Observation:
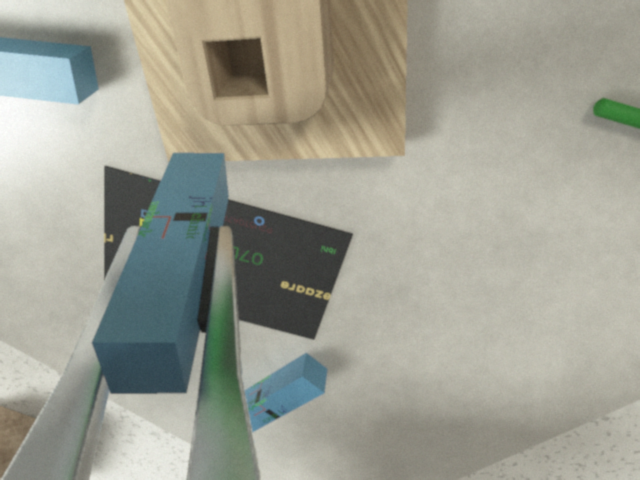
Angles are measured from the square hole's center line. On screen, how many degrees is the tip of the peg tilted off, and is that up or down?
2°, up
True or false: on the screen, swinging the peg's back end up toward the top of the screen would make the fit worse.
False
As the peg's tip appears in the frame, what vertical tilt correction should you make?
Tip tilted down
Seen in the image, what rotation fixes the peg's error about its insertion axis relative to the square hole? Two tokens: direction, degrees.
anticlockwise 6
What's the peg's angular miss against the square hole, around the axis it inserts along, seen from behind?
6 degrees clockwise
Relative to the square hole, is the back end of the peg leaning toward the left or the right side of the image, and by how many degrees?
Toward the right side, 8 degrees
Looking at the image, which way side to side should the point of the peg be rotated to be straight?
Right
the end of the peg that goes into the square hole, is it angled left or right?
left
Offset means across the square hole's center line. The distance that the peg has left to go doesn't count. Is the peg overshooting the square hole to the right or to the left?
left
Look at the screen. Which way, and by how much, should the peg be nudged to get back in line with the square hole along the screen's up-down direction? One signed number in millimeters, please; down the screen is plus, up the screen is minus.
-25.4 mm
